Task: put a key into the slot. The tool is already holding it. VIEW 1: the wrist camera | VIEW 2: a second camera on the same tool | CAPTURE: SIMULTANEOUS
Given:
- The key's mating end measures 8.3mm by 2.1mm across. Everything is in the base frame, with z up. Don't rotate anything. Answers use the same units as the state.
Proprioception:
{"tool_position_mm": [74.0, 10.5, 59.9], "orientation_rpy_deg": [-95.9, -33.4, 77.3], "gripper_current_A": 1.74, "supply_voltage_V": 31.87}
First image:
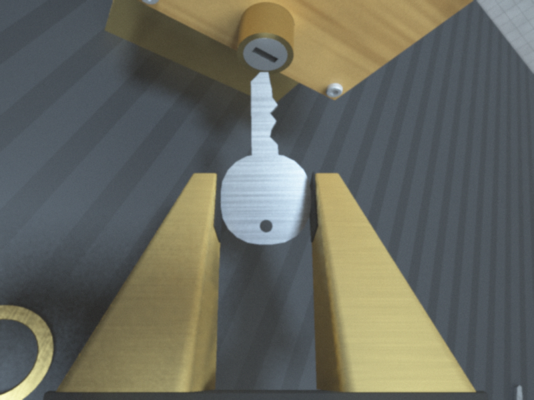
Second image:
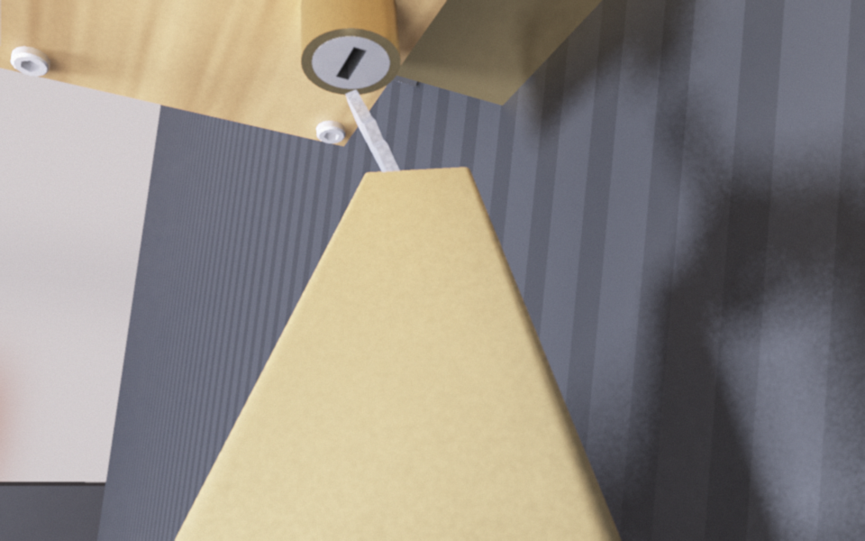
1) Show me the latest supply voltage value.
31.87 V
